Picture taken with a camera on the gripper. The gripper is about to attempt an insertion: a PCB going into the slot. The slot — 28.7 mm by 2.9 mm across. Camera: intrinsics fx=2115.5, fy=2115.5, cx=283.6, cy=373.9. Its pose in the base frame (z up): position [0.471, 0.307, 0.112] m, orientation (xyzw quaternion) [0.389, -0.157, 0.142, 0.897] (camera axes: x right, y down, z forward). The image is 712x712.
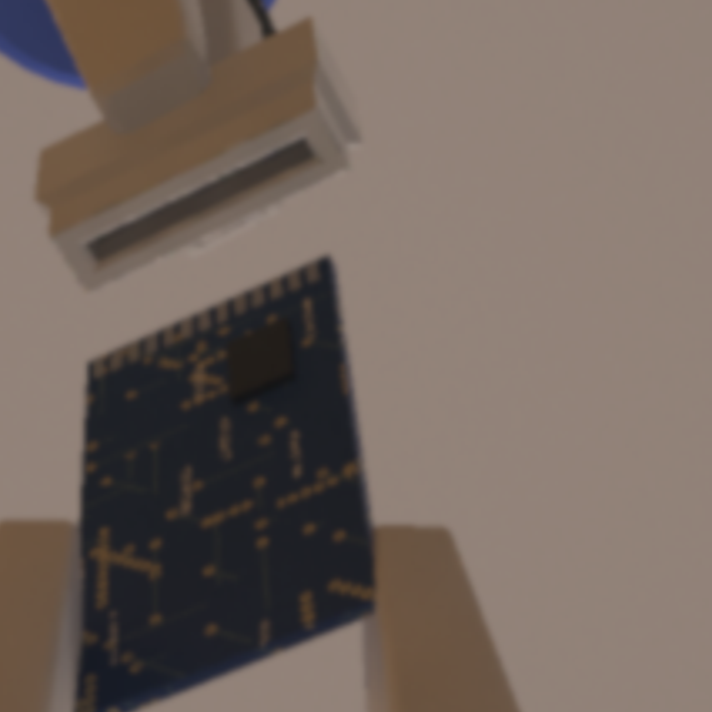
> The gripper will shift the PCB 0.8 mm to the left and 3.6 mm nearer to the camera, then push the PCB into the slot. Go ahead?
Not yet. That move goes the wrong way. Tilt the PCB's back end 2° nearer to the camera, pivoting on its tip. Move the PCB 0.8 mm to the left and 3.6 mm further from the camera. Then guide it straight in.

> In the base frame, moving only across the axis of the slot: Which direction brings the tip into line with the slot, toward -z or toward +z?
+z

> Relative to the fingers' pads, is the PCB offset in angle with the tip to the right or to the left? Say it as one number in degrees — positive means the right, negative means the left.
-2

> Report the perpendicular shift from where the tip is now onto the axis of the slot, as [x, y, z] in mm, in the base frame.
[-2.1, 0.6, 2.9]

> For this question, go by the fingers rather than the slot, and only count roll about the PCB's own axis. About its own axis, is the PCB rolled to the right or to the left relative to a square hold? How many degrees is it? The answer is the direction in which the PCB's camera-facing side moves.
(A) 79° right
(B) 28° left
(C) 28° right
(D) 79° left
B

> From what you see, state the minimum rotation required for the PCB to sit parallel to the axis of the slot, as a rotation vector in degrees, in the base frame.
[-2, 0, -1]

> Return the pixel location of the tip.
[210, 313]

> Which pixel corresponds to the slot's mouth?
[199, 203]

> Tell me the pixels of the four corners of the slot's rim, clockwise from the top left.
[84, 245], [304, 139], [316, 159], [96, 265]

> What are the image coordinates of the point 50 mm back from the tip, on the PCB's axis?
[223, 631]

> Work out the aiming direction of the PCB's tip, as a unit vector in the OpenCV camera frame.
[-0.05, -0.54, 0.84]

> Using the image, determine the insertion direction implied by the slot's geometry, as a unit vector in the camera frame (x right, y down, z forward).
[-0.05, -0.51, 0.86]

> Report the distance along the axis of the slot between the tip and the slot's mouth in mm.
32.9 mm

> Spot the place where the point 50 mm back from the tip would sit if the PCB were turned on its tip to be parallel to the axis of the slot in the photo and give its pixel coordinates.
[221, 612]

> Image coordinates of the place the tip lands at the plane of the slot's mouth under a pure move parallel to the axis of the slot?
[205, 174]

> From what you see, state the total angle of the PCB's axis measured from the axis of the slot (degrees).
2°
